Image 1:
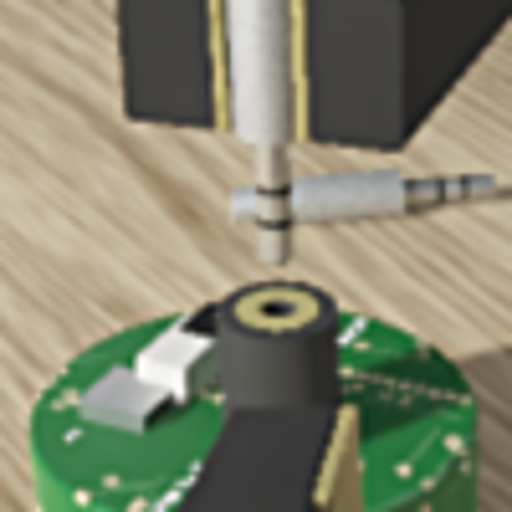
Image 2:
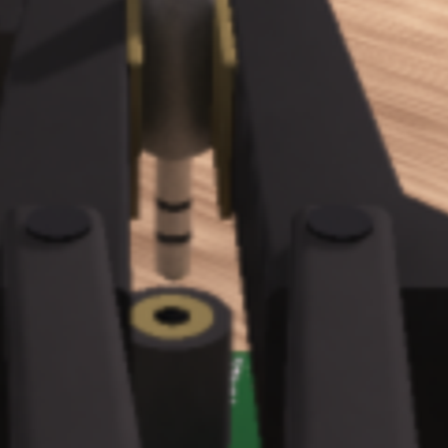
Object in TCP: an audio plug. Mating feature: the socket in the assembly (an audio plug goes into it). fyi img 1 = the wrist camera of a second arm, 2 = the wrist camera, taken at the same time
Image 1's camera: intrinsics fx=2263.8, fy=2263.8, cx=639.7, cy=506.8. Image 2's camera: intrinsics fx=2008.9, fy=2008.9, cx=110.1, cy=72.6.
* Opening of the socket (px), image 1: [277, 309]
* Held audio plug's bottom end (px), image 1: [277, 260]
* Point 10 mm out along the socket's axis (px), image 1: [273, 219]
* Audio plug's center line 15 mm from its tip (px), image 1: [270, 120]
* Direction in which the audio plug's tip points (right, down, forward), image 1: [-0.04, 0.83, 0.56]
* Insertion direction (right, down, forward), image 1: [-0.04, 0.83, 0.56]
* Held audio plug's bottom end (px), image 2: [172, 274]
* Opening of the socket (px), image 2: [171, 316]
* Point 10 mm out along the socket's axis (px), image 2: [173, 226]
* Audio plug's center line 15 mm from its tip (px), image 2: [174, 134]
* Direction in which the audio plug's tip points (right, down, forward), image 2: [0.00, 0.92, 0.40]
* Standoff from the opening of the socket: 5 mm
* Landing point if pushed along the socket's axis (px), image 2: [172, 320]
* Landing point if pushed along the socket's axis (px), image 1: [279, 305]
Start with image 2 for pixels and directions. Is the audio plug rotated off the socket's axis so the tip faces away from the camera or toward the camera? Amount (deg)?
0 deg
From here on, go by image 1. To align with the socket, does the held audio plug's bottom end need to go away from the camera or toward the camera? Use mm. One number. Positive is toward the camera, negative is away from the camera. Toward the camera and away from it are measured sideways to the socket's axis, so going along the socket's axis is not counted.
1
